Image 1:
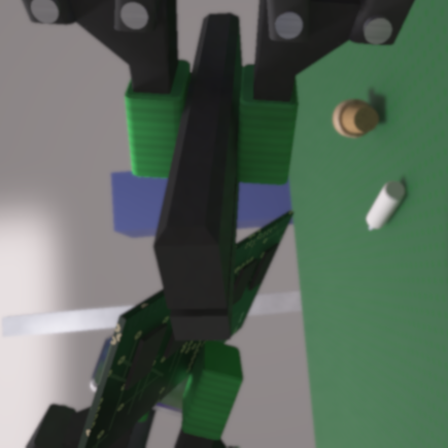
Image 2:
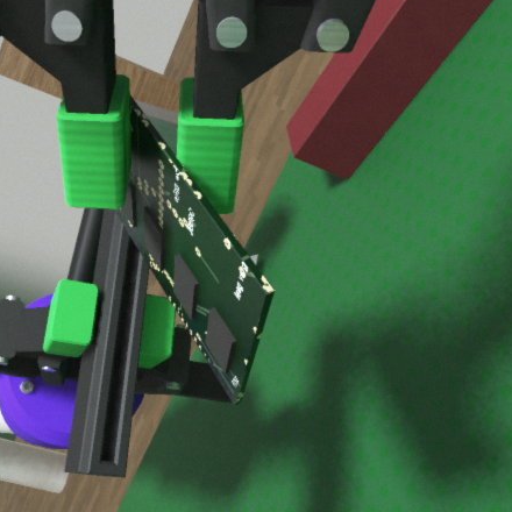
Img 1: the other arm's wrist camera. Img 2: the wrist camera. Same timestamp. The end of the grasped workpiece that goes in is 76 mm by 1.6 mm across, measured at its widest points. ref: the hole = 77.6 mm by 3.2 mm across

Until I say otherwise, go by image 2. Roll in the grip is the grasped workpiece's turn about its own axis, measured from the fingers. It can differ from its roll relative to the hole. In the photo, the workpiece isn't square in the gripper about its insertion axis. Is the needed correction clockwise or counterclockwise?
Clockwise
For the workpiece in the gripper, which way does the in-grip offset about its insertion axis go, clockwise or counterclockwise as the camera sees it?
counterclockwise
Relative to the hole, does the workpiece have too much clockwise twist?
No.
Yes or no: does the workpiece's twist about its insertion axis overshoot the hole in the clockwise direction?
No
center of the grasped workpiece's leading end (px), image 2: (155, 272)
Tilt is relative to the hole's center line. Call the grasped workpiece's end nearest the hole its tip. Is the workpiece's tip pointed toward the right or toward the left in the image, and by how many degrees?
Toward the right, 21°
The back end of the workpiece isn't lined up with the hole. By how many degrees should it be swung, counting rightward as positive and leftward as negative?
+21°
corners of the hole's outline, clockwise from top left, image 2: (139, 175), (149, 178), (115, 461), (102, 459)
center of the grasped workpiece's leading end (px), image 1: (228, 250)
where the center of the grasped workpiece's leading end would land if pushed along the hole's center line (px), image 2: (134, 287)
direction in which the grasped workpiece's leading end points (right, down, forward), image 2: [-0.01, 0.58, 0.81]
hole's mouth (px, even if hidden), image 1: (218, 188)
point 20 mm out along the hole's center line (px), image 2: (155, 287)
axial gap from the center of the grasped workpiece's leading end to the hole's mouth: 15 mm
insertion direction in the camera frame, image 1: [-0.07, -0.76, -0.65]
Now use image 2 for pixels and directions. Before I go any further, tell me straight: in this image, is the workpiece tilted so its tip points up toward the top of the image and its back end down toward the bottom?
No
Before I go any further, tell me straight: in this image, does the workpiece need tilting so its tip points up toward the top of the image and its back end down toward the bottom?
Yes
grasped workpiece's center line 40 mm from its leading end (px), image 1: (181, 366)
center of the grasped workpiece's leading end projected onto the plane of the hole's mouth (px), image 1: (222, 202)
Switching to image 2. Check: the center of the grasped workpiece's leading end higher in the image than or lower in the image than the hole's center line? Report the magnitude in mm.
higher, 5 mm
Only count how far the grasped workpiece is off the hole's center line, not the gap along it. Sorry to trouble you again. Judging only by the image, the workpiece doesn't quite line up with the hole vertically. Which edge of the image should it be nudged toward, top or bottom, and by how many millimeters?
Bottom, 5 mm
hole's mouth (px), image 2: (128, 305)
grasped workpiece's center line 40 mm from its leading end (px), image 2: (154, 161)
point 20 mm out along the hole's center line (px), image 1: (226, 248)
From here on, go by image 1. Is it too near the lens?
Yes
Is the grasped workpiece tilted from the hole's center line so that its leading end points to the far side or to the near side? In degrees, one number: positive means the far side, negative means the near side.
11
